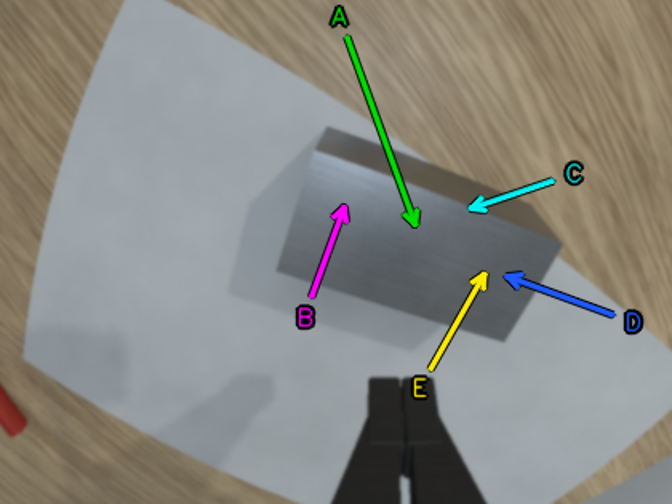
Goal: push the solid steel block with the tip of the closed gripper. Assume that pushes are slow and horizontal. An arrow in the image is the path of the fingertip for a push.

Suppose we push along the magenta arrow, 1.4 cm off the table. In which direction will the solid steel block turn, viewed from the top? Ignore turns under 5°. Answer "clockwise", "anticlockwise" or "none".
clockwise

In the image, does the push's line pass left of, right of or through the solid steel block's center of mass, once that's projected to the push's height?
Left of it

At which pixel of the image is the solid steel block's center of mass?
[417, 233]

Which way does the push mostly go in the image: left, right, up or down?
up

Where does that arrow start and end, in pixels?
From [311, 296] to [344, 207]
